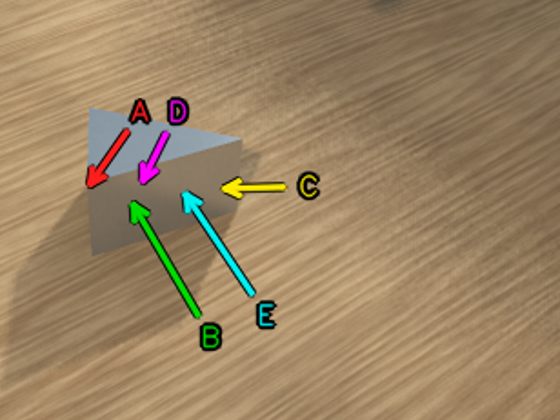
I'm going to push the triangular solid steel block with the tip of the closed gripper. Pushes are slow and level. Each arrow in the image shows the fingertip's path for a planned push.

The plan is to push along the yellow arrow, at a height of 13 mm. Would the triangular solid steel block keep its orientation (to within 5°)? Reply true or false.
true

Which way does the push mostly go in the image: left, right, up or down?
left

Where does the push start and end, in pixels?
From [283, 186] to [224, 188]
